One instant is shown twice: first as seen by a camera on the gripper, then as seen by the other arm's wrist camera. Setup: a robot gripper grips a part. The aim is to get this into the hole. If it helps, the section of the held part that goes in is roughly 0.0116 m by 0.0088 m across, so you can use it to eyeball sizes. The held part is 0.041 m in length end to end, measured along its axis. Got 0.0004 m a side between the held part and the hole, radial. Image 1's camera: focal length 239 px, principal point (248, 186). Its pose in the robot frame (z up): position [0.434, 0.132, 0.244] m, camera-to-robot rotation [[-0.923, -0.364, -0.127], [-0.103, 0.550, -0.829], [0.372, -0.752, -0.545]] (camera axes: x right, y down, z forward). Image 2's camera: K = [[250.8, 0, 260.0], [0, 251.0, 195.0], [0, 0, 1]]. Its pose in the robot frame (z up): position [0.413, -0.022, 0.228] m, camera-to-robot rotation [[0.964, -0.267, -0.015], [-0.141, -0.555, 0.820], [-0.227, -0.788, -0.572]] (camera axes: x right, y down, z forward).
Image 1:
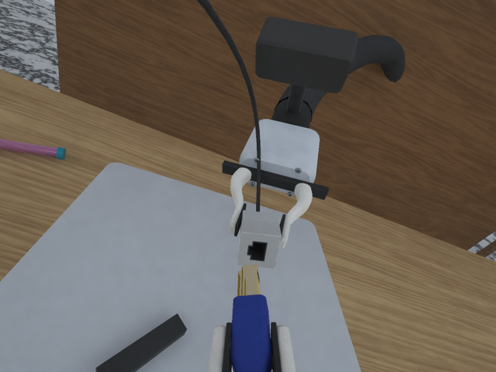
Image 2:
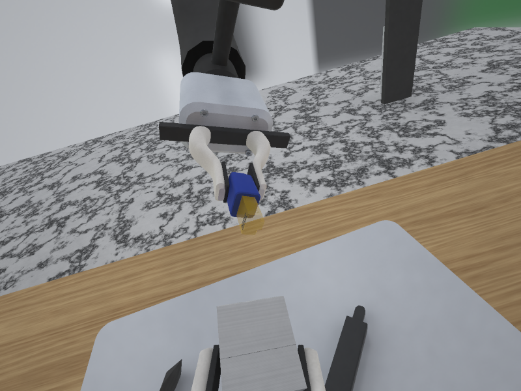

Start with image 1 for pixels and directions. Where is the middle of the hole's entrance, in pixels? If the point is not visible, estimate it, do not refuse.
(258, 251)

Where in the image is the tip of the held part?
(251, 272)

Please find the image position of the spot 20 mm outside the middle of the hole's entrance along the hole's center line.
(259, 275)

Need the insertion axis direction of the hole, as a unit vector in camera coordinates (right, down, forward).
[0.02, -0.38, 0.93]

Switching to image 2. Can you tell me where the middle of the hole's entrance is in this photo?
(249, 313)

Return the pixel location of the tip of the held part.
(252, 225)

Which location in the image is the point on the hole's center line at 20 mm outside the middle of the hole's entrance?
(242, 266)

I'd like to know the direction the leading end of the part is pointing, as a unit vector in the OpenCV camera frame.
[0.24, 0.53, -0.81]

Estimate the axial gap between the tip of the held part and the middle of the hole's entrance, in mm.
33 mm

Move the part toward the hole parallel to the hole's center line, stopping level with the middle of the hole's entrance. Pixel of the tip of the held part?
(266, 297)

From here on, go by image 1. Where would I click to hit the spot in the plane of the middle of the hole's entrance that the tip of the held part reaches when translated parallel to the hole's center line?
(251, 232)

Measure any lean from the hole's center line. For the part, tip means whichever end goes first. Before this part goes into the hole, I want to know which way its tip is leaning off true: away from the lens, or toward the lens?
Toward the lens

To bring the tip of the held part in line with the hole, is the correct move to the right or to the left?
right

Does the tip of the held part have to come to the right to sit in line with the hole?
yes

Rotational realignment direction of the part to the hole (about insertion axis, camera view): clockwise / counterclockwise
clockwise

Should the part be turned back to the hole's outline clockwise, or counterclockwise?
clockwise

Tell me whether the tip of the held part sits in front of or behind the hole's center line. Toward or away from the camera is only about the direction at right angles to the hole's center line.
in front

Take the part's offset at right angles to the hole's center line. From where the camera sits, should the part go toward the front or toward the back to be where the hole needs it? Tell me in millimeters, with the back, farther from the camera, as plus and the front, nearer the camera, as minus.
+13 mm

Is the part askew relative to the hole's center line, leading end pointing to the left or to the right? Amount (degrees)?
left, 1°

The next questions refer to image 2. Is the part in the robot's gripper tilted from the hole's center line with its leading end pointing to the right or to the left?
right

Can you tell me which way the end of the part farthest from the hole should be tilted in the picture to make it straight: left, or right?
Right
